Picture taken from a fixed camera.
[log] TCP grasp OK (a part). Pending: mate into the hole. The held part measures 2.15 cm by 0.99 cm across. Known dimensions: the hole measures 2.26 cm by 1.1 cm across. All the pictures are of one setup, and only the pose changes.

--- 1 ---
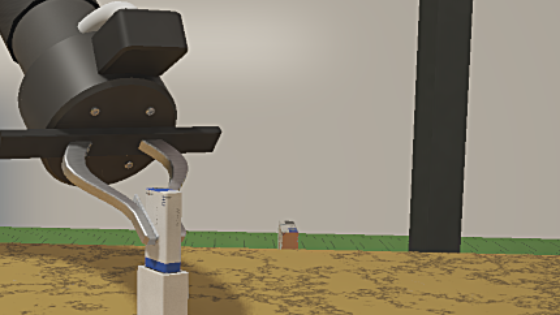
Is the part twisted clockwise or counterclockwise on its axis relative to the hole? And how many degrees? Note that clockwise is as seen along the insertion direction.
0 degrees
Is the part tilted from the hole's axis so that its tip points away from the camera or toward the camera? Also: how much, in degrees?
0 degrees
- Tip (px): (162, 269)
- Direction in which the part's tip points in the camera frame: [-0.02, 0.99, 0.12]

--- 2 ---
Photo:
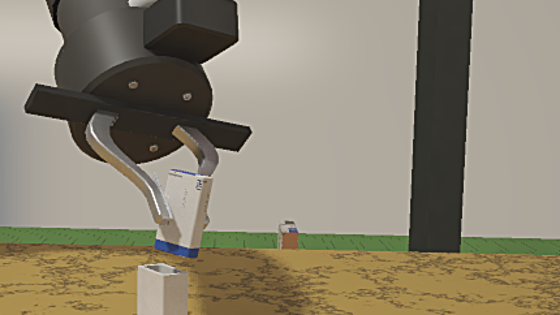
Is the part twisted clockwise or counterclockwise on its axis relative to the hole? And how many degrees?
Counterclockwise, 26 degrees
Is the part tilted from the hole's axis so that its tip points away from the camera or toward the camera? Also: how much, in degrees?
Toward, 2 degrees
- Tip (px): (175, 253)
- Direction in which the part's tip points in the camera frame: [-0.20, 0.98, 0.08]

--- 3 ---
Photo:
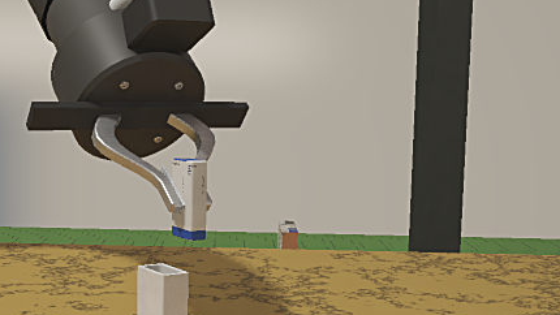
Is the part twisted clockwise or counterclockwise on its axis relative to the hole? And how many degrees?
Clockwise, 3 degrees
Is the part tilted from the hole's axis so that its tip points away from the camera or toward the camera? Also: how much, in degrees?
0 degrees
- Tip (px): (188, 237)
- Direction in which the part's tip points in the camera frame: [-0.02, 0.99, 0.12]

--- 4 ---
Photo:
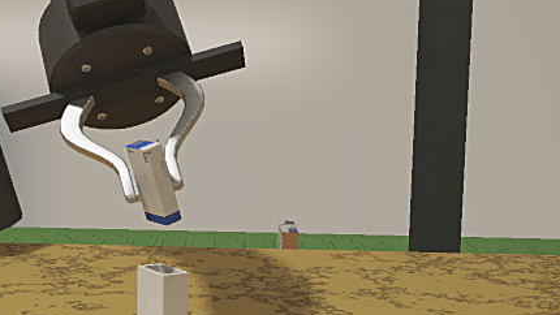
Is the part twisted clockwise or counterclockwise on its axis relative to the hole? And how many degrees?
0 degrees
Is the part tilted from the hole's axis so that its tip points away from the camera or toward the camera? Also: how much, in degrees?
Away, 10 degrees
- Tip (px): (164, 219)
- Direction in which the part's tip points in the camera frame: [0.25, 0.92, 0.29]

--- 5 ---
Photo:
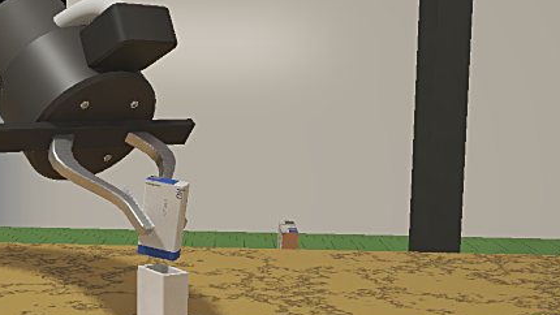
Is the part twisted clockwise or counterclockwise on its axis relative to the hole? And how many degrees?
Counterclockwise, 40 degrees
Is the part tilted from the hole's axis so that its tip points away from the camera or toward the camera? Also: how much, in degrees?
Away, 7 degrees
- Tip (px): (158, 255)
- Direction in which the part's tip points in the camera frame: [-0.13, 0.96, 0.24]

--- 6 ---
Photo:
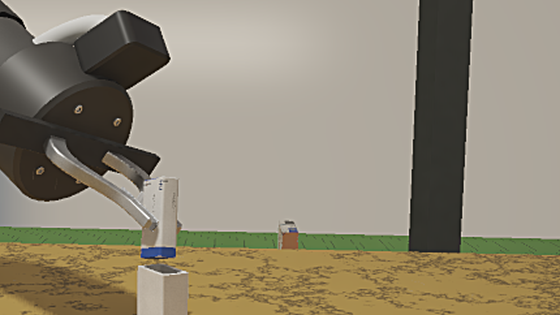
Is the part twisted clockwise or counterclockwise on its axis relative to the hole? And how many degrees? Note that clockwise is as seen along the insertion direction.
Clockwise, 1 degree
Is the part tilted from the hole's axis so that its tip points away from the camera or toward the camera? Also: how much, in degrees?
Toward, 15 degrees
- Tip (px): (157, 258)
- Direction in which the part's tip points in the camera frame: [-0.04, 0.99, -0.14]

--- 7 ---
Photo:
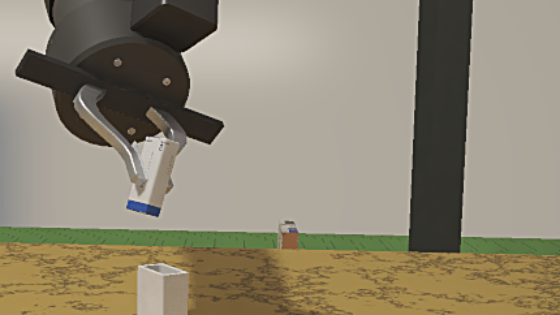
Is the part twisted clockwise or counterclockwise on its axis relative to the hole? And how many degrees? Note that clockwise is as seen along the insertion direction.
0 degrees
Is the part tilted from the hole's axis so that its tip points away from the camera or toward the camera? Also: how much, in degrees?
Toward, 9 degrees
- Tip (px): (142, 213)
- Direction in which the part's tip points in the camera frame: [-0.27, 0.96, -0.05]
